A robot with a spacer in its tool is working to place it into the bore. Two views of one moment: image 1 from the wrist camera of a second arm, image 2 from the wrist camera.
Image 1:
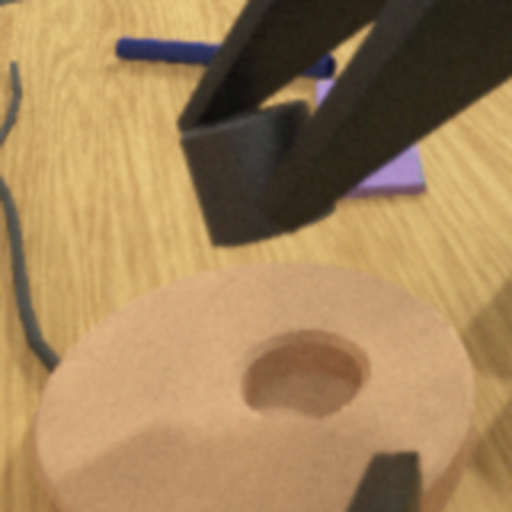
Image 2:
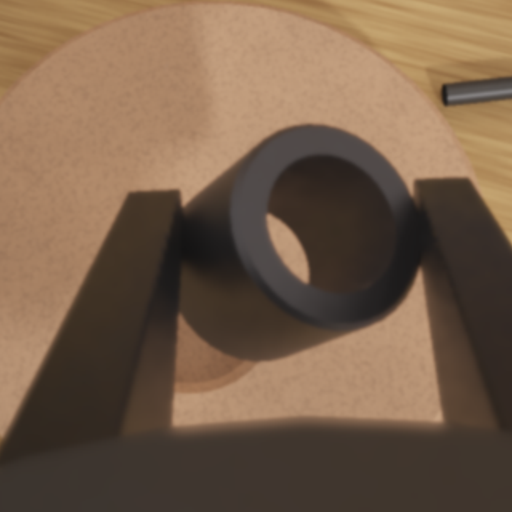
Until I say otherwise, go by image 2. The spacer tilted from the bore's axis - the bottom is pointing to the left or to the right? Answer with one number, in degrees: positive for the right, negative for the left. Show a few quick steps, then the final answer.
Bottom at [252, 268]
20 mm back along its center line: [321, 229]
If it were straight, that would be at [261, 226]
The difference has a component of 61.2 px to the right
At about 8.24 px/mm, that's 61.2 / 8.24 = 7.4 mm
Its tail end leans asin(7.4 / 20) = 22° that way, so its bottom points to the left
Final answer: -22
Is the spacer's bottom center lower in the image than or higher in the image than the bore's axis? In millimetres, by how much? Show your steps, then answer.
Bottom at [252, 268], bore at [189, 303]
Gap along the axis ≈ 31.4 mm
Pushed straight in, it lands at [242, 317]
Its miss has a component of 13.9 px toward the bottom of the picture
Scale that way ≈ 5.83 px/mm
Offset = 13.9 / 5.83 = 2.4 mm
Final answer: 2.4 mm lower
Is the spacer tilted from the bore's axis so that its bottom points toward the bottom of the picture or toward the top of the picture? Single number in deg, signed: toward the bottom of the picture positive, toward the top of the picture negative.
0
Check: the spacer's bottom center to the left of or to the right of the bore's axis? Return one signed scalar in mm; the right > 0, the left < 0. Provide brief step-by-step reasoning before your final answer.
Bottom at [252, 268], bore at [189, 303]
Gap along the axis ≈ 31.4 mm
Pushed straight in, it lands at [242, 317]
Its miss has a component of 52.8 px to the right
Scale that way ≈ 5.95 px/mm
Offset = 52.8 / 5.95 = 8.9 mm
Final answer: 8.9
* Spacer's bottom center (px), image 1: [273, 225]
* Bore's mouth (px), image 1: [299, 373]
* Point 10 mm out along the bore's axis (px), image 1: [295, 336]
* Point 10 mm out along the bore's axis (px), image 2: [189, 289]
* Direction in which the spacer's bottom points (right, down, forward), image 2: [-0.36, 0.29, 0.89]
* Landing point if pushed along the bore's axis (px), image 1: [289, 348]
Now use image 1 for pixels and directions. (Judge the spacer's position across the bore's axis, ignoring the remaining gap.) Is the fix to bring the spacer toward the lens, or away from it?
Toward the lens, 9.1 mm.
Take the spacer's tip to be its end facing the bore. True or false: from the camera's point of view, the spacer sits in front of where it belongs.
False
